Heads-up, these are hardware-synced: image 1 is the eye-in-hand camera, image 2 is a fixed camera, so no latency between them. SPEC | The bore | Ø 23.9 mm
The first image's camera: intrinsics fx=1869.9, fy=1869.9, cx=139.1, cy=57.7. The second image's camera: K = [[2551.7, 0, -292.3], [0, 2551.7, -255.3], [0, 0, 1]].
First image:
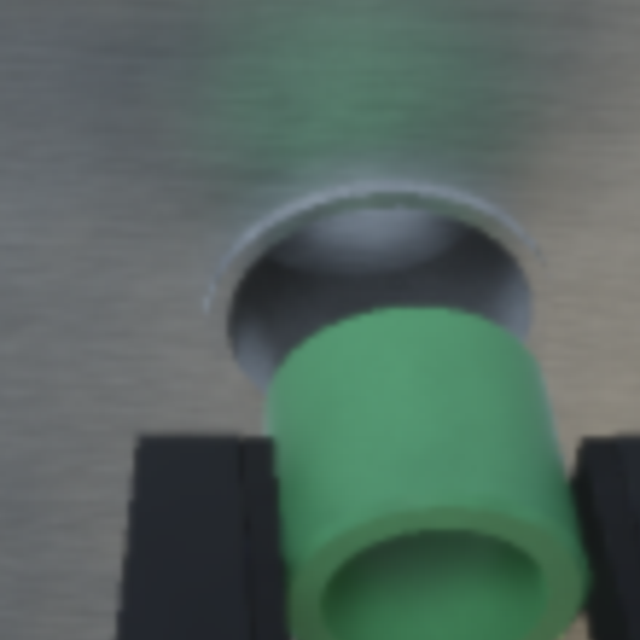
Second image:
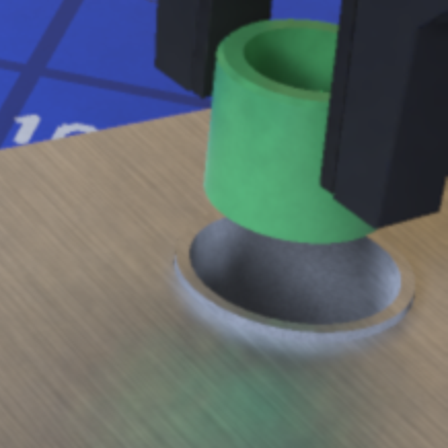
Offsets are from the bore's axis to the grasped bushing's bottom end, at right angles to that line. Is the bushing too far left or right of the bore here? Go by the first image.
right
